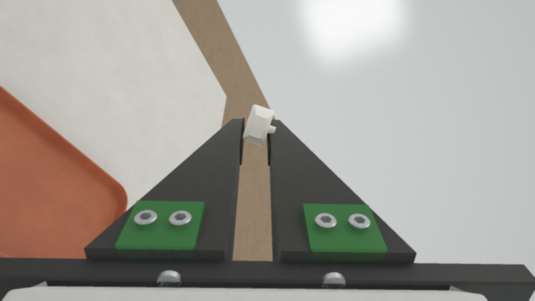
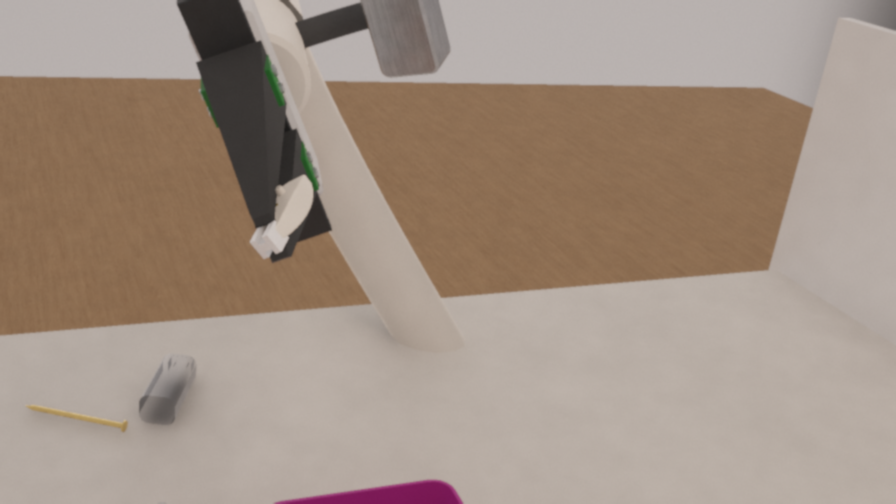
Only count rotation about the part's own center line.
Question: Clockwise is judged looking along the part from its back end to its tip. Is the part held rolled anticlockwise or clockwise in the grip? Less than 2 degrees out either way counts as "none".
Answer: clockwise
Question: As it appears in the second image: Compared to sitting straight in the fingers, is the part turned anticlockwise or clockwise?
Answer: anticlockwise
